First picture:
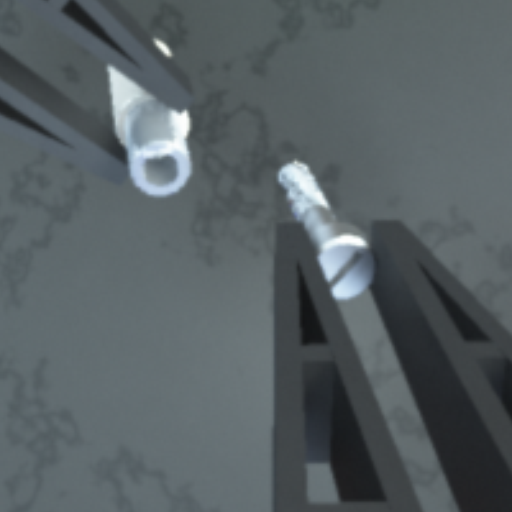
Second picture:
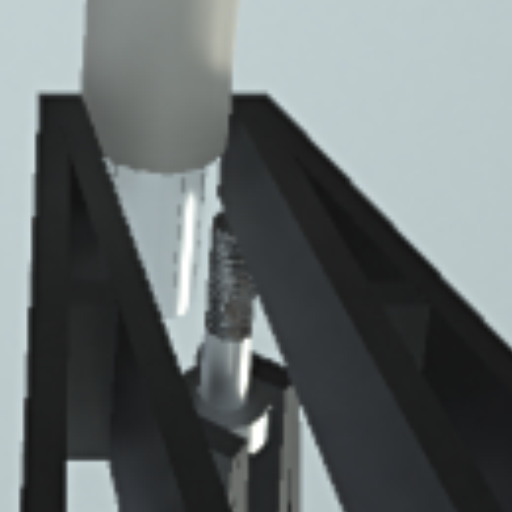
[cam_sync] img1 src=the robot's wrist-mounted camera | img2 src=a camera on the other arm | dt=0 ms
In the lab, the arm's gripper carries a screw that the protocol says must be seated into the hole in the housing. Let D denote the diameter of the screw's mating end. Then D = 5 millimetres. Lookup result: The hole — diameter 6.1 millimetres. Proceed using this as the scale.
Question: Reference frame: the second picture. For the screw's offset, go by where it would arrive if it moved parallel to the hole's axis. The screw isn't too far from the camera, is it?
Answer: Yes, it is.

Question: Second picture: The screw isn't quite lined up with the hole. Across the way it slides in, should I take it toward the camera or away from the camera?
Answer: toward

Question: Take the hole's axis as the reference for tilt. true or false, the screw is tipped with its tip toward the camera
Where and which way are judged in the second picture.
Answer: true

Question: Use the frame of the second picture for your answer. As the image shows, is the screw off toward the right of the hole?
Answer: Yes
